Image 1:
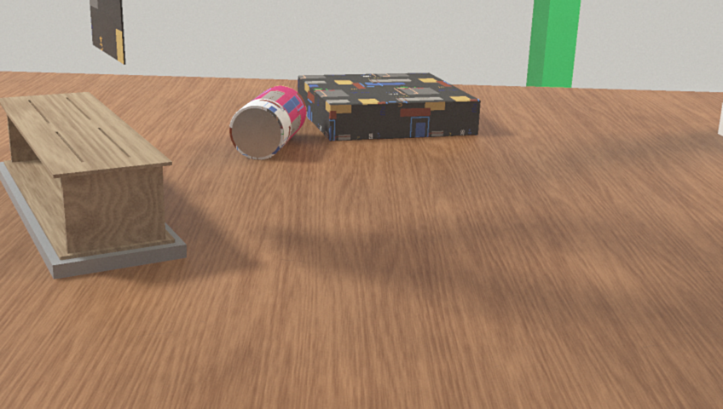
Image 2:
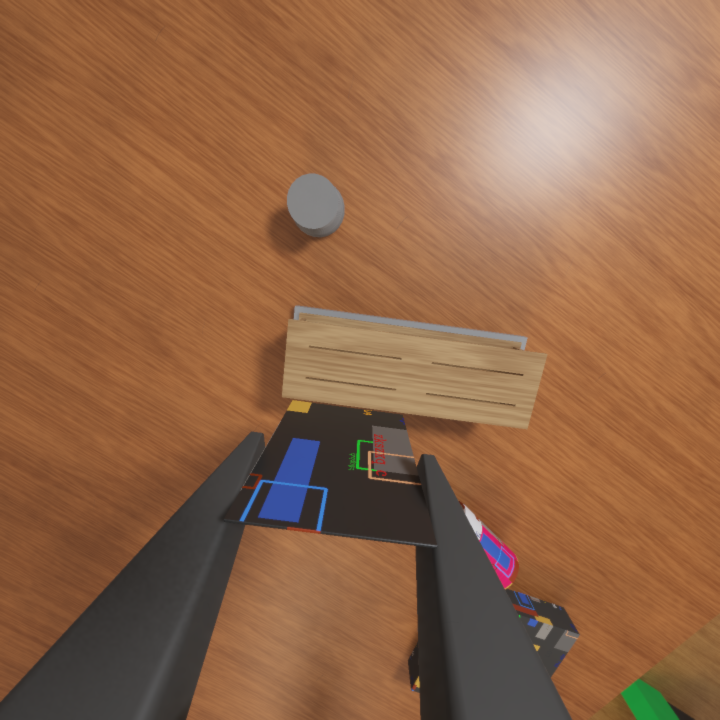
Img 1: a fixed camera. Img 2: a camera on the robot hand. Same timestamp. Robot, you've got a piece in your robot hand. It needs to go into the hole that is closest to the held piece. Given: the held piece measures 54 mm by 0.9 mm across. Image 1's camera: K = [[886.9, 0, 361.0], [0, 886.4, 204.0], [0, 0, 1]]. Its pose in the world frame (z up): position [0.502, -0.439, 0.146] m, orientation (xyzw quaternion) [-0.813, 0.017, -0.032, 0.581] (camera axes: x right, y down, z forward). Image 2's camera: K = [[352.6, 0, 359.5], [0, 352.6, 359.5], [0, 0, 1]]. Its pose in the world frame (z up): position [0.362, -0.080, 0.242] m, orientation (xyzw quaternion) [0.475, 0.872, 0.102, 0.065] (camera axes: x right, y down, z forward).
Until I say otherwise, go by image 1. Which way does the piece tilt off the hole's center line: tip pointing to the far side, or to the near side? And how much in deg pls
0 degrees
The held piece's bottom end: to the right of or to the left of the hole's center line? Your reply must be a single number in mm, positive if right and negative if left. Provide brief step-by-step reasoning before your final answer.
Tip at [108, 54], hole at [113, 141]
Gap along the axis ≈ 38.7 mm
Pushed straight in, it lands at [113, 141]
Its miss has a component of 0.1 px right
Scale that way ≈ 2.34 px/mm
Offset = 0.1 / 2.34 = 0.0 mm
Answer: 0.0
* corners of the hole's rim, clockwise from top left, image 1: [98, 128], [100, 128], [130, 156], [127, 156]
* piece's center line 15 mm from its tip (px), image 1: [105, 18]
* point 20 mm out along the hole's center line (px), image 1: [110, 97]
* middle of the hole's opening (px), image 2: [351, 383]
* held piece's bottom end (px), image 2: [347, 408]
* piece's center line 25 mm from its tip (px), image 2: [344, 430]
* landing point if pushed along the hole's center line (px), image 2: [350, 383]
